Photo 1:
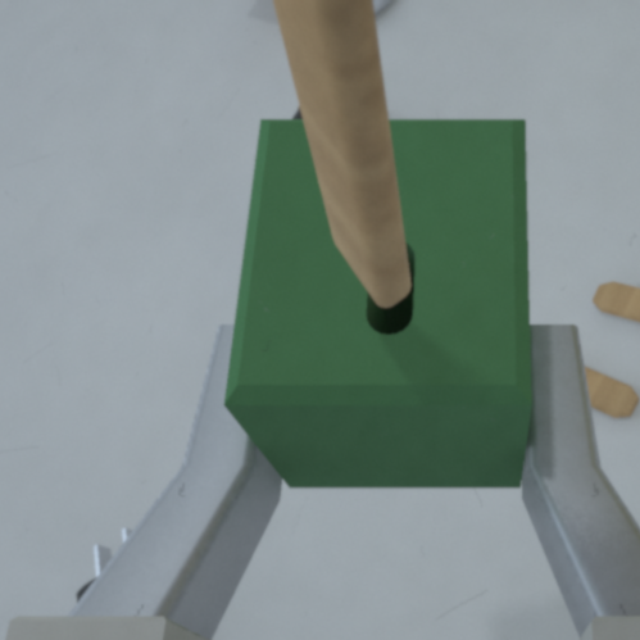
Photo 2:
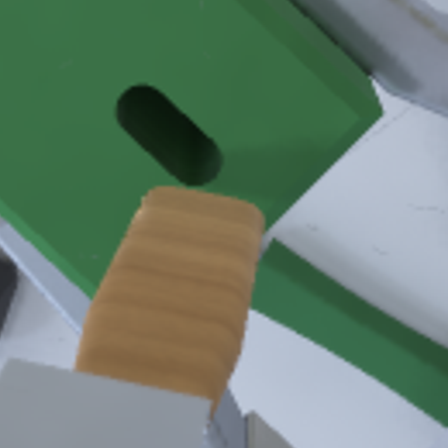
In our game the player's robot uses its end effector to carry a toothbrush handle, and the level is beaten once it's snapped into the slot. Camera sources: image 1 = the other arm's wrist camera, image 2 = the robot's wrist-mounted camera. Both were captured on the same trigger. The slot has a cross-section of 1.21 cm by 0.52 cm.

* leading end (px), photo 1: [375, 282]
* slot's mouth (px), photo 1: [391, 285]
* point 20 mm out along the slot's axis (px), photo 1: [369, 186]
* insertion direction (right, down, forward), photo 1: [0.00, 0.41, 0.91]
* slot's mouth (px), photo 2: [168, 135]
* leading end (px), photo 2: [206, 205]
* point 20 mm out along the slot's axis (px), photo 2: [162, 193]
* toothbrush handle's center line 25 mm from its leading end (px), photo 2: [182, 276]
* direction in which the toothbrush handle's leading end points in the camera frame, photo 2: [0.13, -0.06, 0.99]
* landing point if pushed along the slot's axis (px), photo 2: [206, 174]
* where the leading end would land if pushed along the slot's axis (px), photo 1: [386, 327]

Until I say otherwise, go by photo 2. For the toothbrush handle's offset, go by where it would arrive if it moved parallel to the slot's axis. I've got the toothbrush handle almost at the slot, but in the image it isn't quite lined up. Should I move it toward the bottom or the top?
top

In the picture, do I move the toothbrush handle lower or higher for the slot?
Move it higher in the picture.

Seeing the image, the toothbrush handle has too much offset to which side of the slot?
The right

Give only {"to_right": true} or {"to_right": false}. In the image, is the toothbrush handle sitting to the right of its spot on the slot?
{"to_right": true}

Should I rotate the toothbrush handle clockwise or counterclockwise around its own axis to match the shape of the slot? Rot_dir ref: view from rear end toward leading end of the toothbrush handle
clockwise

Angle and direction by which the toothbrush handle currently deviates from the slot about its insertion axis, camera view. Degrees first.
34° counterclockwise

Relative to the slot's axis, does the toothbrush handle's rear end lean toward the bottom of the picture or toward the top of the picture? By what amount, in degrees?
4° up

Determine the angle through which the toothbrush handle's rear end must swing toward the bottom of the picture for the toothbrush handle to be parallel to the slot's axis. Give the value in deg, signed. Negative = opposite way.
4

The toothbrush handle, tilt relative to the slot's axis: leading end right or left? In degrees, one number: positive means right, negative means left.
4

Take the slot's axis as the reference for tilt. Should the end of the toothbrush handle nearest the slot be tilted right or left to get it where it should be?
left

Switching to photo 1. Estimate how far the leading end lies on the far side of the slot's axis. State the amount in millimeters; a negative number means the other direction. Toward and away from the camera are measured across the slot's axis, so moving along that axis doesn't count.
-5.0
